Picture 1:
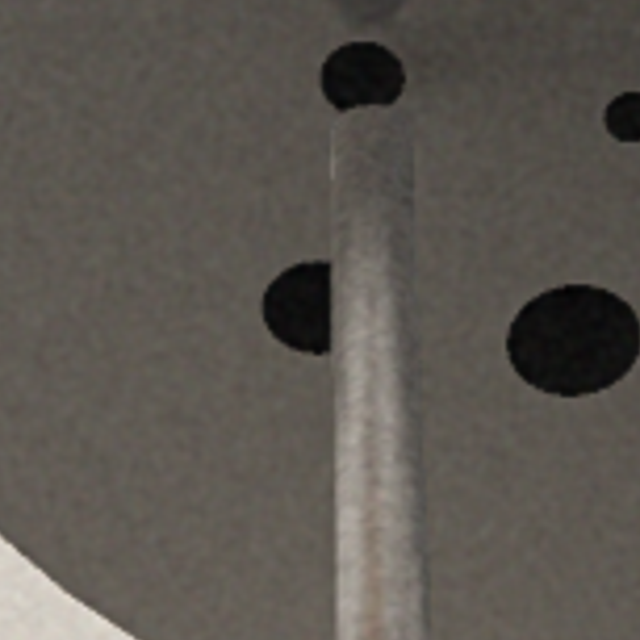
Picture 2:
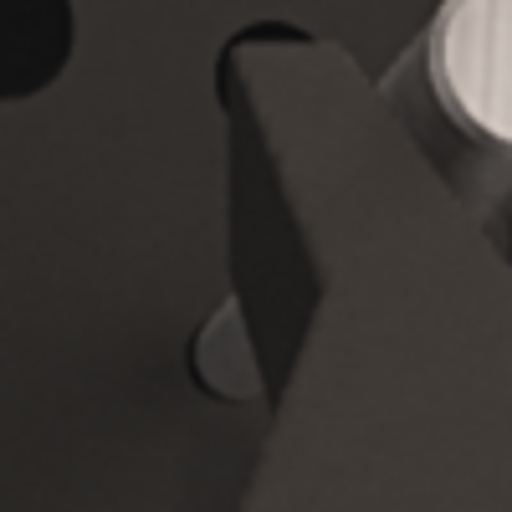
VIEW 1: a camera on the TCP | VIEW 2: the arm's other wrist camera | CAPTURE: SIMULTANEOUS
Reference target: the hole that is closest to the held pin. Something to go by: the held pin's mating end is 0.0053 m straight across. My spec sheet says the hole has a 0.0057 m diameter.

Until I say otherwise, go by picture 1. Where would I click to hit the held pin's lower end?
(371, 133)
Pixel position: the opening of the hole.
(362, 79)
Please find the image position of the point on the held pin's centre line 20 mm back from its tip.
(377, 381)
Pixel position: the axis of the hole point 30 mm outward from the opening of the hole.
(372, 332)
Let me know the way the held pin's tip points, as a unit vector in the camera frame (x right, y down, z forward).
[-0.02, -0.78, 0.63]
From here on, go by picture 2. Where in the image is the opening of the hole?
(228, 358)
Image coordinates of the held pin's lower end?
(237, 356)
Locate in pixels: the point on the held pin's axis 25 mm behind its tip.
(323, 270)
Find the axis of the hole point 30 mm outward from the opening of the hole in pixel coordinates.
(336, 438)
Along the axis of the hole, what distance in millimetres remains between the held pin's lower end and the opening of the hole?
6 mm
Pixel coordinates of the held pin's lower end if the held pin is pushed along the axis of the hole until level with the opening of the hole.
(221, 343)
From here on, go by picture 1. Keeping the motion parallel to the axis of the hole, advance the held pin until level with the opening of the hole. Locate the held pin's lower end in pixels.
(369, 91)
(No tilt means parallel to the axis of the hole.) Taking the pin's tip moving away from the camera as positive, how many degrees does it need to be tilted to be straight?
18.2°
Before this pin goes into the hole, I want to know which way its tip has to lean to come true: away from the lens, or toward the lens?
Away from the lens
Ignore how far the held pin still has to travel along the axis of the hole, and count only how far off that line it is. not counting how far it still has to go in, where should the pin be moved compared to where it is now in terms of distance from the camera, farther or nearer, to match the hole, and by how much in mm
nearer, 1 mm
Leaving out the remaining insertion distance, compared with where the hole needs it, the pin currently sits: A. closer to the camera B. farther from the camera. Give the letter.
B
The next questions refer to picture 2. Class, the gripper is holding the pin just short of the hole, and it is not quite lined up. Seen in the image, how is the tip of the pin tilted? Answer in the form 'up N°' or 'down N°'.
down 18.3°
